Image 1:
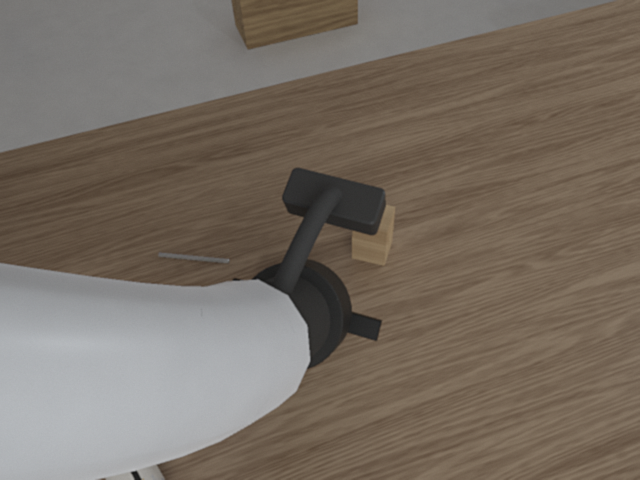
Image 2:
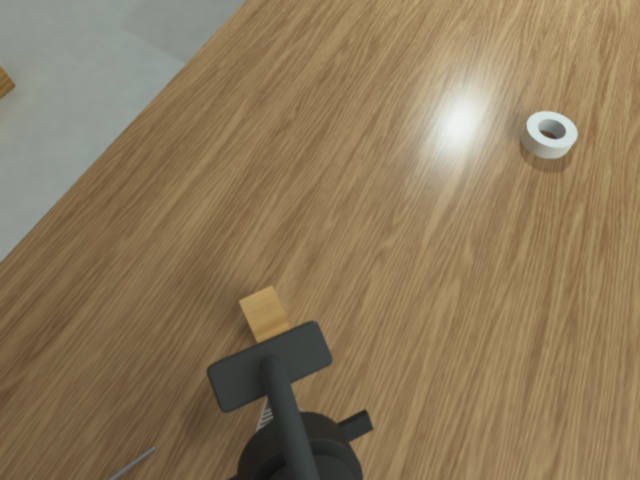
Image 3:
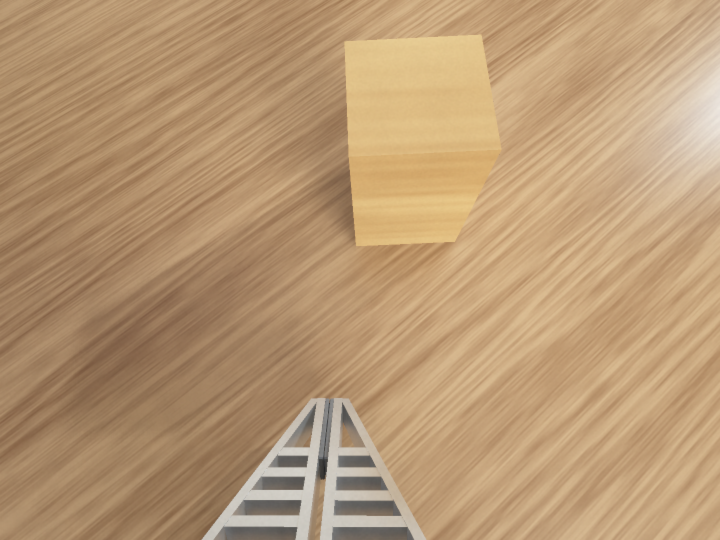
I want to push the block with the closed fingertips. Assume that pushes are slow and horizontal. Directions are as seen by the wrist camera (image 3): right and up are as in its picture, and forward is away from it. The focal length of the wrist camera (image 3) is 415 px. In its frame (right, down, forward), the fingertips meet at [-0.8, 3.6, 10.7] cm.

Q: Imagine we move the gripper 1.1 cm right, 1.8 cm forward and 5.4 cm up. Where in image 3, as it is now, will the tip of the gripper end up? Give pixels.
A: [373, 209]

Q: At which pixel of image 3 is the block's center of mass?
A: [408, 157]

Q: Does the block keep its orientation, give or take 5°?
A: No.
